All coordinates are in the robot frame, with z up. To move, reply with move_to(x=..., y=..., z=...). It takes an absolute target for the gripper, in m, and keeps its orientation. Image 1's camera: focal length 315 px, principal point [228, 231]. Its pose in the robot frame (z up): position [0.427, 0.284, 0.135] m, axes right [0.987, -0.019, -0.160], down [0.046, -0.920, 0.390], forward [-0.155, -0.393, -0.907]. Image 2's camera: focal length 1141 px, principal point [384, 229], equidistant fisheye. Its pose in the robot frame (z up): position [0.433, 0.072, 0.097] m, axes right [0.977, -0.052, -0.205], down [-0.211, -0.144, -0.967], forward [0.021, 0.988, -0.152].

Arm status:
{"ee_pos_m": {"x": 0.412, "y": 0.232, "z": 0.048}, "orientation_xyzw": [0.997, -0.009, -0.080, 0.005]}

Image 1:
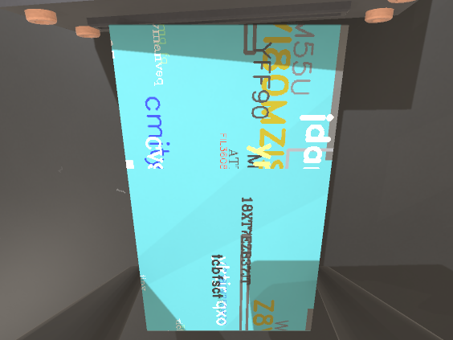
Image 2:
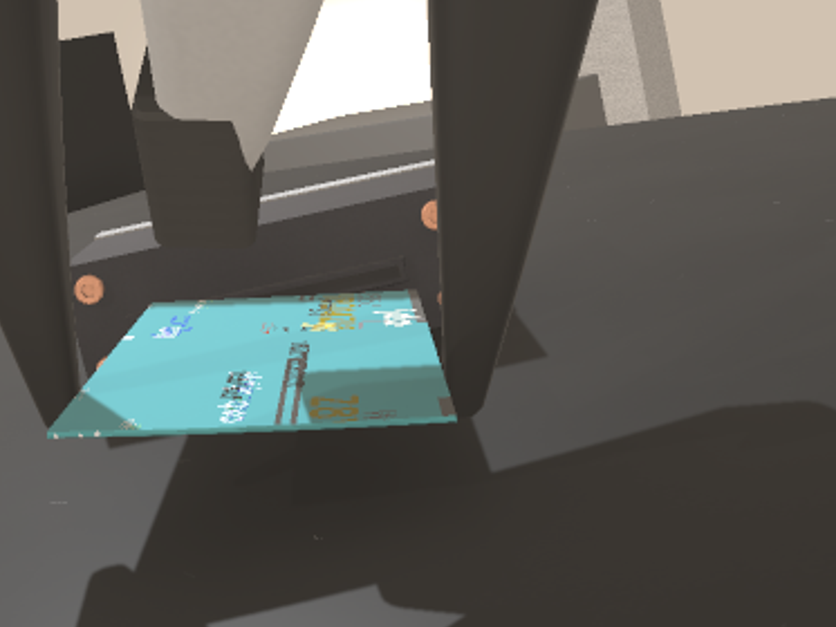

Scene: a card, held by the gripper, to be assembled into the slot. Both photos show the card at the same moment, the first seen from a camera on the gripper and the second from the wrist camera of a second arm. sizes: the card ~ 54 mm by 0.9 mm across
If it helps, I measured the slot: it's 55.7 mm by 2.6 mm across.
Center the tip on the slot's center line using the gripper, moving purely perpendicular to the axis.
move_to(x=0.408, y=0.232, z=0.048)

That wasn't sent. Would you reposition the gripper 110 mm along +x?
move_to(x=0.522, y=0.232, z=0.048)
